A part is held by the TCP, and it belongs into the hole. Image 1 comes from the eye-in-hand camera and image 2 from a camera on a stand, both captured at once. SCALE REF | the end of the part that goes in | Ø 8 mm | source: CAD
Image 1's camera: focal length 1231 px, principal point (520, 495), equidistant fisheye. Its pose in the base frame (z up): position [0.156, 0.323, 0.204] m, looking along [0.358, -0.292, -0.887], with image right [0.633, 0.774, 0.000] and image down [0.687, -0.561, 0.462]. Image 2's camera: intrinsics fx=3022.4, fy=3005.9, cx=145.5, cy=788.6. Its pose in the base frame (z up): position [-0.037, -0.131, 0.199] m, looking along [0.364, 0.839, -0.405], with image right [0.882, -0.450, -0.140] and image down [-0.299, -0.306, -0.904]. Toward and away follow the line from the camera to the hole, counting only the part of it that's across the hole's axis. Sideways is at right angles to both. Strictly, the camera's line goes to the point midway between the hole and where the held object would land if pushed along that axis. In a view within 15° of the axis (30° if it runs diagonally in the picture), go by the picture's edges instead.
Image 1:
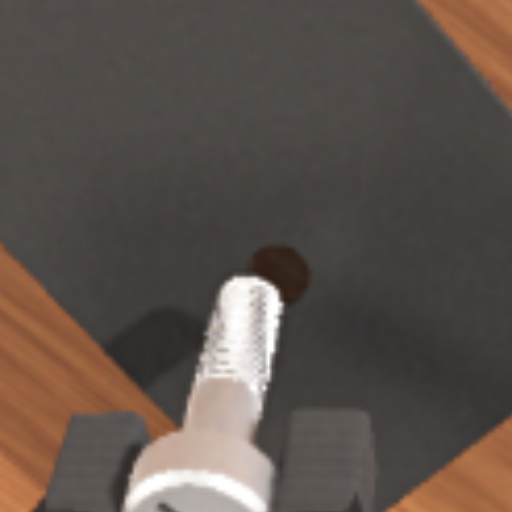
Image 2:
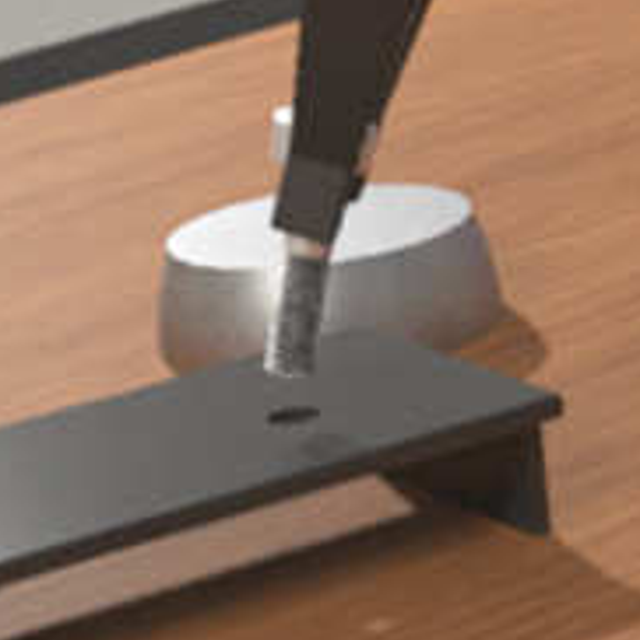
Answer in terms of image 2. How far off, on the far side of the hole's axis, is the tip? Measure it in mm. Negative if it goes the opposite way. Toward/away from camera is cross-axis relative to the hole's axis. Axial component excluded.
-2

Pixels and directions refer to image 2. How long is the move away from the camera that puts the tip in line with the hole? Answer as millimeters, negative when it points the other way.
2

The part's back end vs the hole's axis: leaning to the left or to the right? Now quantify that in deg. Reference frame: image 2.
right, 14.9°

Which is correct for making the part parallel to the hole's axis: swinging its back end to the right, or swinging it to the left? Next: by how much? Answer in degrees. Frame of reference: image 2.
left, 14.9°

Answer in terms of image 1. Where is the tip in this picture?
(248, 303)

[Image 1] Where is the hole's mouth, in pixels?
(277, 276)

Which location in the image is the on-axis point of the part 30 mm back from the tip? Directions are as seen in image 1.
(211, 469)

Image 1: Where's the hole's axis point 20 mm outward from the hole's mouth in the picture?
(244, 331)

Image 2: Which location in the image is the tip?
(290, 372)

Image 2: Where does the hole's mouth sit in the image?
(292, 415)

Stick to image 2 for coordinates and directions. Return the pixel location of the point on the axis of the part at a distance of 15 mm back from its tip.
(304, 277)

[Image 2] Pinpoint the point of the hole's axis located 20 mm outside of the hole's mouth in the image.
(277, 291)

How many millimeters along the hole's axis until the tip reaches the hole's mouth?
8 mm

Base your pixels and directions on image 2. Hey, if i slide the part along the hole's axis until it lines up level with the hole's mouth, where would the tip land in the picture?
(296, 419)

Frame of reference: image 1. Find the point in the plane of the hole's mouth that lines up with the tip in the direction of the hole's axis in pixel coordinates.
(261, 283)
